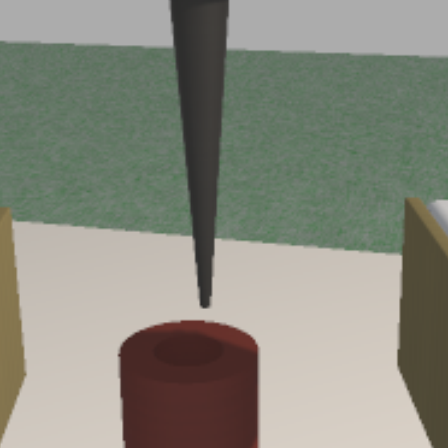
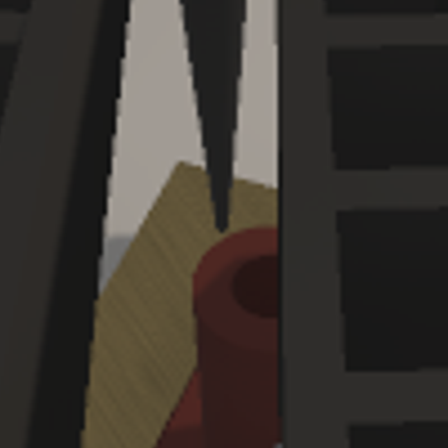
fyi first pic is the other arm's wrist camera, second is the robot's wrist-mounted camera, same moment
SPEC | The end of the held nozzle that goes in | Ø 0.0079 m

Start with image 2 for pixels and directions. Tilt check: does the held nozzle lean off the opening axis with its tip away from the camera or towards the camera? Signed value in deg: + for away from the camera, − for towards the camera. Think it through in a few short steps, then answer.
If it were straight, the held nozzle would be seen about 38° from end-on
It's seen about 38° from end-on
Its rear end leans 38 - 38 = 0°
Final answer: 0

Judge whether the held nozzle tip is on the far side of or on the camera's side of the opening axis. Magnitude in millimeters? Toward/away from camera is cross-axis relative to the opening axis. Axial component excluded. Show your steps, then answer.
Image 2: tip at [222, 227], opening at [271, 286]
Image 1: tip at [205, 305], opening at [188, 350]
Let g be the gap along the axis, d the offset away from image 2's camera, and s the offset to the right in image 2
s ≈ -5.9 mm
In image 2 it looks 7.5 mm out along the axis: 0.58 g + 0.81 d + 0.03 s = 7.5
In image 1 it looks 6.4 mm out along the axis: 0.89 g + 0.27 d - 0.36 s = 6.4
Solving: g = 2.5 mm, d = 7.7 mm
Final answer: Far side, 7.7 mm

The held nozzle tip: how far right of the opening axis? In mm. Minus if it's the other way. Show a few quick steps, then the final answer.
Tip at [222, 227], opening at [271, 286]
Gap along the axis ≈ 2.5 mm
Pushed straight in, it lands at [222, 239]
Its miss has a component of 47.5 px left
Scale that way ≈ 8.05 px/mm
Offset = 47.5 / 8.05 = 5.9 mm
Final answer: -5.9

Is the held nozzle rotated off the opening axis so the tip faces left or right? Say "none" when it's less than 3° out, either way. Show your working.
Tip at [222, 227]
30 mm back along its center line: [215, 57]
If it were straight, that would be at [215, 57]
The difference has a component of 0.0 px left
At about 9.15 px/mm, that's 0.0 / 9.15 = 0.0 mm
Its rear end leans asin(0.0 / 30) = 0° that way
Final answer: none
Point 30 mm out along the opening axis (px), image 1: [183, 139]
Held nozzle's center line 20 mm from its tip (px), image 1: [202, 174]
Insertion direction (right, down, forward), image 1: [0.02, 0.92, 0.39]
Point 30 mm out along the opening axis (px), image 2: [271, 123]
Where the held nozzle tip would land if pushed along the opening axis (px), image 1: [205, 321]

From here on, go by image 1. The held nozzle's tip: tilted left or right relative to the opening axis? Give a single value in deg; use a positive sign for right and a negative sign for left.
0
